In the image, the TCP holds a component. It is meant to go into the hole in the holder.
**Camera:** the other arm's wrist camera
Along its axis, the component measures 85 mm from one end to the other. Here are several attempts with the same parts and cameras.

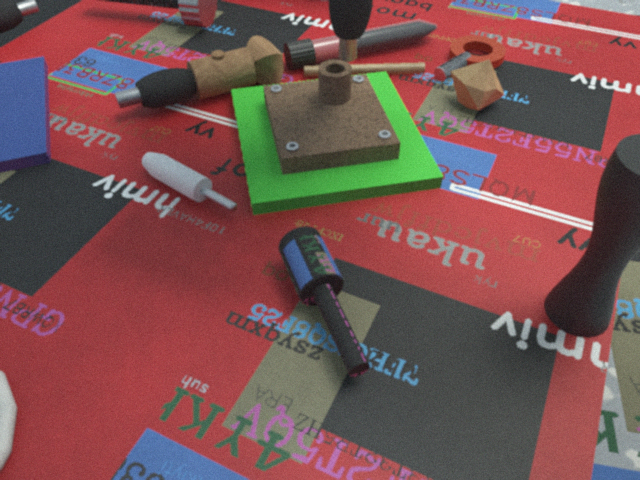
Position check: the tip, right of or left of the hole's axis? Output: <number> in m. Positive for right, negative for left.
0.0051
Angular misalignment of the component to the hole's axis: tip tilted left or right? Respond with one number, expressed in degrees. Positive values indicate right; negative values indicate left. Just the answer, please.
-1
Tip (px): (347,57)
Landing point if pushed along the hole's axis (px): (346,77)

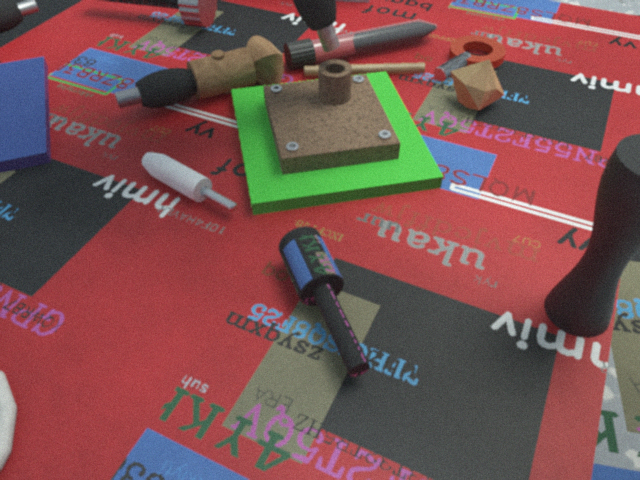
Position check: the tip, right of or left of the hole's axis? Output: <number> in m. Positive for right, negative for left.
-0.0016
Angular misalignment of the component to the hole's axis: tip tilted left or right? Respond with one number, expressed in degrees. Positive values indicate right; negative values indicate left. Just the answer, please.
20
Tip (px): (331,47)
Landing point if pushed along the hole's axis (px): (331,63)

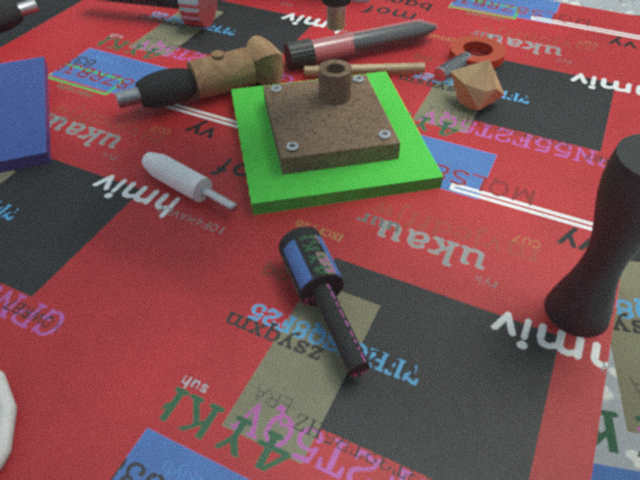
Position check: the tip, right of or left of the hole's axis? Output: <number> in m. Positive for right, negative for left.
0.0000
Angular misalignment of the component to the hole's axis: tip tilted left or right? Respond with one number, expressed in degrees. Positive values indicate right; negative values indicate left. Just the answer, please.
0
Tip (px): (335,26)
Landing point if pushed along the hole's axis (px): (335,68)

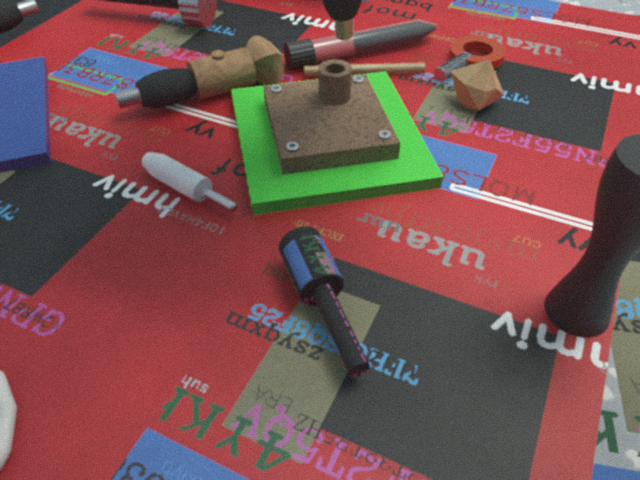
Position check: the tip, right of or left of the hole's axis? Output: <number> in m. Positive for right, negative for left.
0.0037
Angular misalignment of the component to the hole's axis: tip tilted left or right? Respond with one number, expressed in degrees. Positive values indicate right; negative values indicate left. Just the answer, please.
5
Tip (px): (344,34)
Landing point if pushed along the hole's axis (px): (343,72)

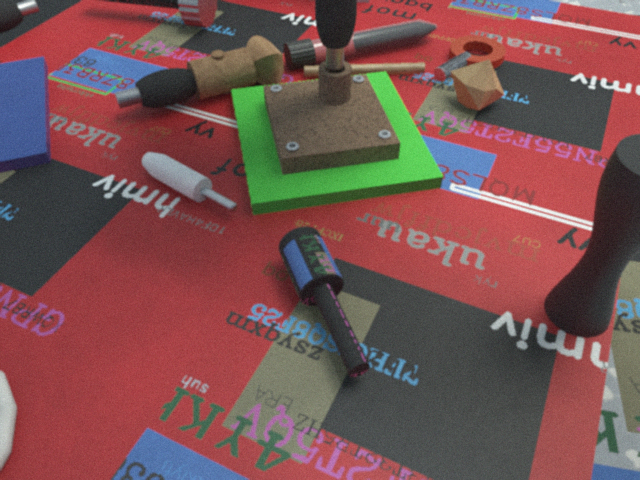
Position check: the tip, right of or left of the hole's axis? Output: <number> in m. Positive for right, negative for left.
-0.0001
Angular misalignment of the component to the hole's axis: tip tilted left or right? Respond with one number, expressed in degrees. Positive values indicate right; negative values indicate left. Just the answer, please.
0
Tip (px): (334,65)
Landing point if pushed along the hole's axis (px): (334,68)

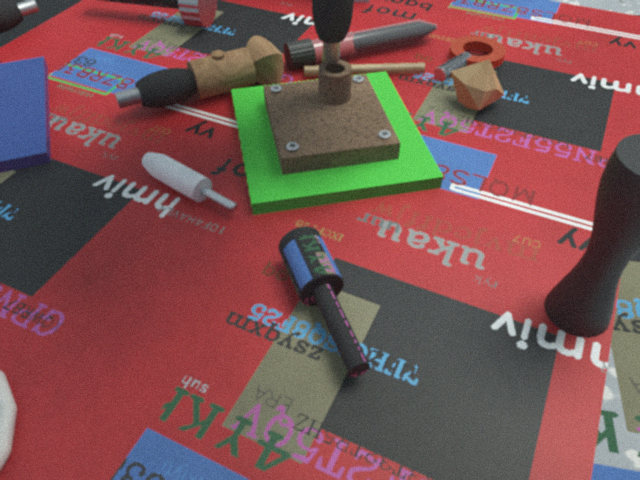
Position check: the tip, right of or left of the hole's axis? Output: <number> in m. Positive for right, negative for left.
-0.0019
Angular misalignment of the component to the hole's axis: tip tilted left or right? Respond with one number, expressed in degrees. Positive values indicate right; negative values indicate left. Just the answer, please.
-1
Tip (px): (330,60)
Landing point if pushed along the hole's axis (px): (330,63)

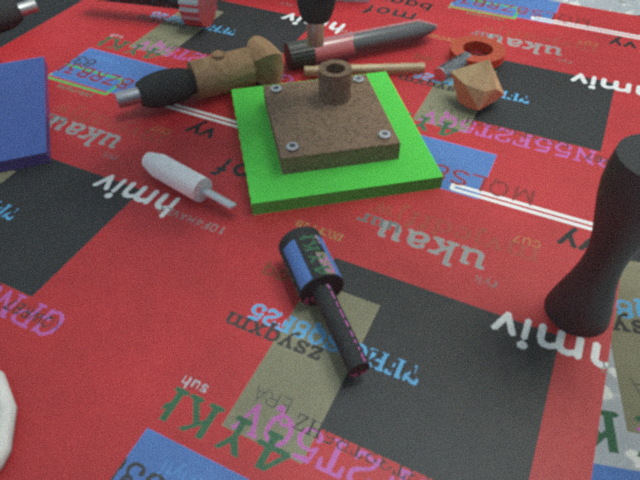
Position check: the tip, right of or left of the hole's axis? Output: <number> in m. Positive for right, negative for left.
-0.0089
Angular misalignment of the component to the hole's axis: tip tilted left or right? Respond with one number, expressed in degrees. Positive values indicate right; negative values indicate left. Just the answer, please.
-2
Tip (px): (314,44)
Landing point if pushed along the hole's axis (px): (315,63)

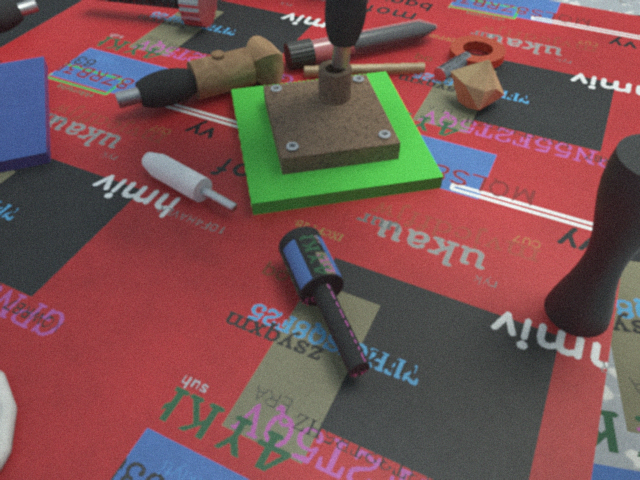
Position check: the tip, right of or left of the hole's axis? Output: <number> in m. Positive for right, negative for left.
0.0022
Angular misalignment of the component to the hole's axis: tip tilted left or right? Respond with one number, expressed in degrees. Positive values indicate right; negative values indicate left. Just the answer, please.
-4
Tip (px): (340,64)
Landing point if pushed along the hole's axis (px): (340,68)
